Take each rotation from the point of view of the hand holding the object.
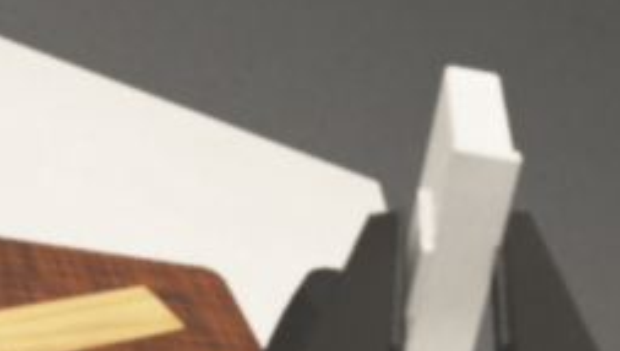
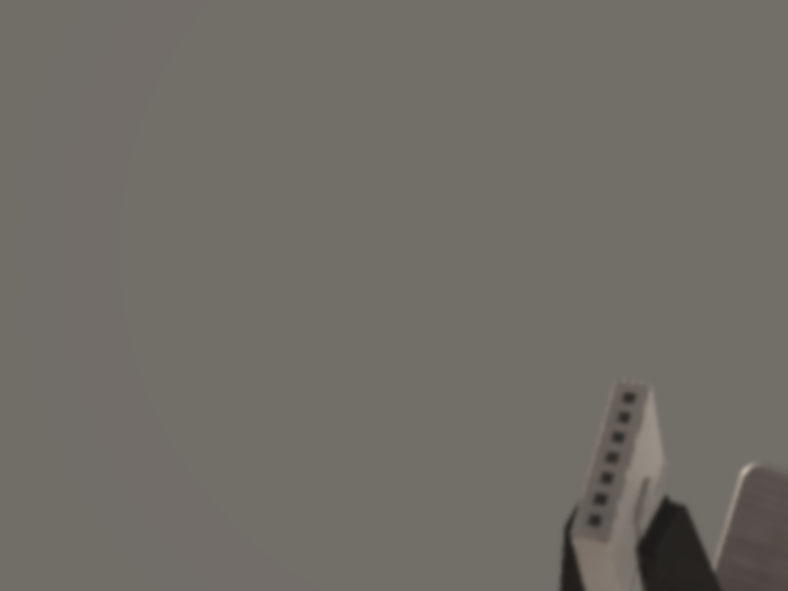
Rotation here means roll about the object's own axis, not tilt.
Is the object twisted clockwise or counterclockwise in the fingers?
Clockwise
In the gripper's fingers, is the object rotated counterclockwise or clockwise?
Clockwise
